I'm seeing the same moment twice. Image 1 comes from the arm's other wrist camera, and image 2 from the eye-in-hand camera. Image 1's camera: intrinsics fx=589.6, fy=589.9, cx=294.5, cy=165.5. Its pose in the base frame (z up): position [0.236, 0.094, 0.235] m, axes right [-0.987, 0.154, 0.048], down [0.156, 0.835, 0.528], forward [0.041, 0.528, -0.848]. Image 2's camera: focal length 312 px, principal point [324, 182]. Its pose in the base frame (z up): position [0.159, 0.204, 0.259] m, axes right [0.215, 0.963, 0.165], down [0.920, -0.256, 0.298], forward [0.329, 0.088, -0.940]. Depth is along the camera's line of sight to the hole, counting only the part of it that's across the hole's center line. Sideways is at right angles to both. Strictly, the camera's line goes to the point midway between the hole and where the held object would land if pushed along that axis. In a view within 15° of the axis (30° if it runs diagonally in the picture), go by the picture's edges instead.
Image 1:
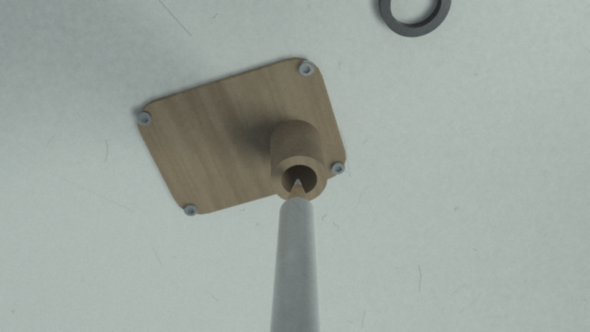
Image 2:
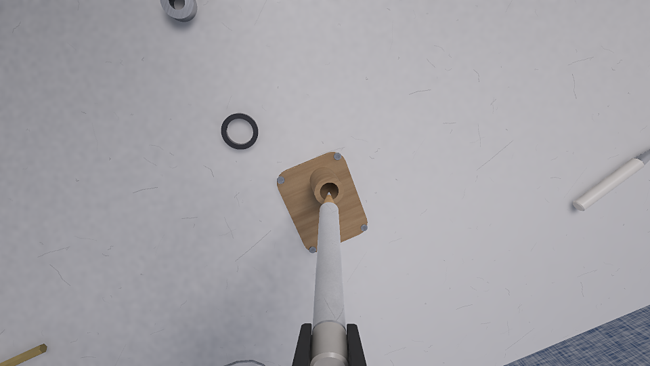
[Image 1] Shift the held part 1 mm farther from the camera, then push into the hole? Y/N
No. Tilt the held part's tail end 2° right and 11° farther from the camera, pivoting on its leading end. Then make that move, and push it straight in.
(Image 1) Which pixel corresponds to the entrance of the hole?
[299, 179]
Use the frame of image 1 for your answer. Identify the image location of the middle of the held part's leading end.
[297, 180]
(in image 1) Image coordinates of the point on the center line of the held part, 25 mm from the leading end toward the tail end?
[297, 207]
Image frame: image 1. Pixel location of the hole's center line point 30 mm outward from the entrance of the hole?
[303, 224]
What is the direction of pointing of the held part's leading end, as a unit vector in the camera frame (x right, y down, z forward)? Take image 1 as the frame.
[0.01, -0.37, 0.93]
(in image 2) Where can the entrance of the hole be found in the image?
[329, 191]
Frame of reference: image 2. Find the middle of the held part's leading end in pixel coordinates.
[328, 193]
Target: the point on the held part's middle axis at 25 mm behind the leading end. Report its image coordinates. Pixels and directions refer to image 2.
[328, 207]
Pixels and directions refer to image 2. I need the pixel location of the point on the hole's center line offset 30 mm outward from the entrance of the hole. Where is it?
[337, 205]
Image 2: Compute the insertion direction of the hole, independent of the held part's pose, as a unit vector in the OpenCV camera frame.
[-0.16, -0.30, 0.94]
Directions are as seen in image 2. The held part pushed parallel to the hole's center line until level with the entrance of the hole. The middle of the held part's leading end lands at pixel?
[328, 192]
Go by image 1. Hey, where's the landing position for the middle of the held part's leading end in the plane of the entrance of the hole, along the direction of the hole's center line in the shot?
[297, 178]
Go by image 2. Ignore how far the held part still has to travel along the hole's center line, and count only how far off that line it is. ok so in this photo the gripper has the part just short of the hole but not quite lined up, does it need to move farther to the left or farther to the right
farther to the right
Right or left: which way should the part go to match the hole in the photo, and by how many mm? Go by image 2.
Right, 1 mm
